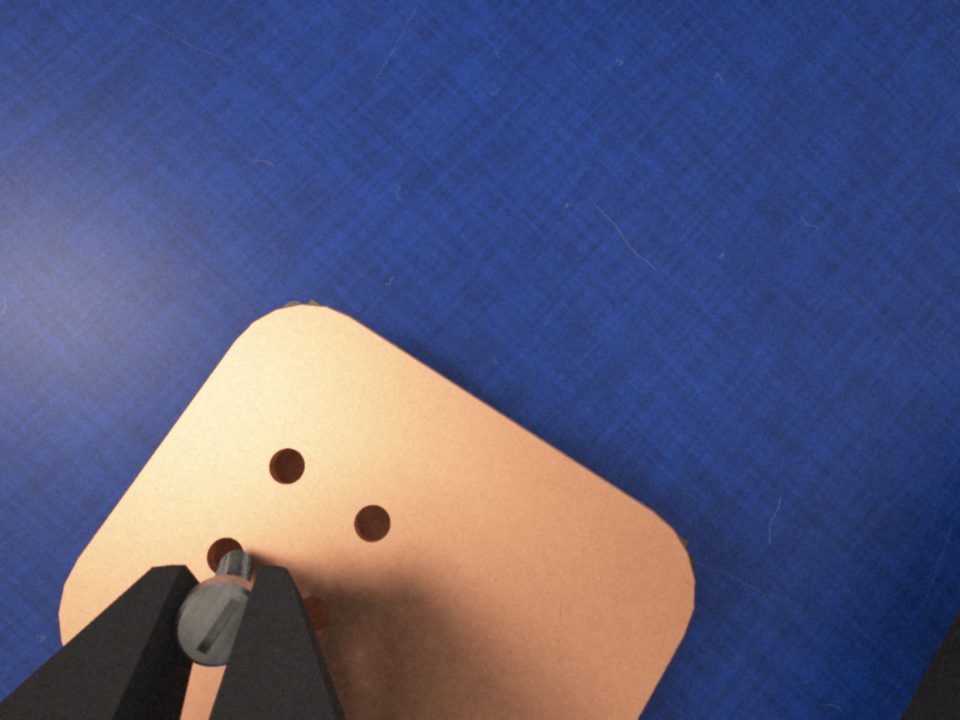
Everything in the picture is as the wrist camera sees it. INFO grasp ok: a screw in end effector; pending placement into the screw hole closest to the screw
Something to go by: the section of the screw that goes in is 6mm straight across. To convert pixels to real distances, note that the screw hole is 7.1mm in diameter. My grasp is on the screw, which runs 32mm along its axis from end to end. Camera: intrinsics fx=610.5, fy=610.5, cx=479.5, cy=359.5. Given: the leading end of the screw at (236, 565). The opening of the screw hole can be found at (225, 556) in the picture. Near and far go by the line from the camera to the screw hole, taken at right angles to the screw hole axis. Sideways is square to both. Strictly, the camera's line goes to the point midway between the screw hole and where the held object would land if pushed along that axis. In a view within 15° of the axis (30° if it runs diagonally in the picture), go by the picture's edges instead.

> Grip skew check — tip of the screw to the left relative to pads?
Yes

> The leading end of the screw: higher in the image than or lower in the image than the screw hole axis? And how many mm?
Lower, 2.3 mm

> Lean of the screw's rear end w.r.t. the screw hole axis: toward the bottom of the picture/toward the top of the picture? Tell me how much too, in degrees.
Down, 11°

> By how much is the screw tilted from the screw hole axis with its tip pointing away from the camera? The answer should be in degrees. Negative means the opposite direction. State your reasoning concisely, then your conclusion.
Tip at (236, 565)
30 mm back along its center line: (220, 620)
If it were straight, that would be at (154, 602)
The difference has a component of 52.3 px nearer to the camera
At about 7.42 px/mm, that's 52.3 / 7.42 = 7.0 mm
Its rear end leans asin(7.0 / 30) = 13° that way, so its tip points further from the camera
=> 13

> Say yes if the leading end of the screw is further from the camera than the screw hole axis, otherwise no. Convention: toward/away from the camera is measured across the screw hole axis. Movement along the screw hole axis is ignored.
No

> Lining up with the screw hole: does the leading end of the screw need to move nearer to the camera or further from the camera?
Further

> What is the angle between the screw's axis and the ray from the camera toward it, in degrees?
14°

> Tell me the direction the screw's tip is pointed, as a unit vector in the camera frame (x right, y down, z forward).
[-0.31, 0.06, 0.95]

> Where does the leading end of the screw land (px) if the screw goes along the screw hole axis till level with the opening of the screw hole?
(240, 563)
